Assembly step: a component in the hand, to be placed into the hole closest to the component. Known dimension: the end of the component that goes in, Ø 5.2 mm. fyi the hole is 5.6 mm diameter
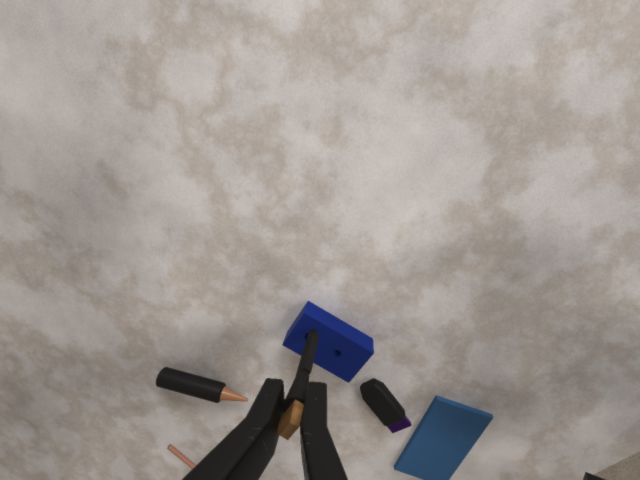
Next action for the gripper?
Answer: Move the component 1.9 mm to the left and 3.8 mm further from the camera. Then slide it straight in.
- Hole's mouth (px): [309, 337]
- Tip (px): [313, 333]
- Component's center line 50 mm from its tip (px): [295, 403]
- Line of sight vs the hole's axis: 37°
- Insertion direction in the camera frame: [0.12, -0.33, 0.93]
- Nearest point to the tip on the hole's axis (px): [309, 337]
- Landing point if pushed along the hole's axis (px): [313, 332]
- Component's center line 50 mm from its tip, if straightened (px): [296, 405]
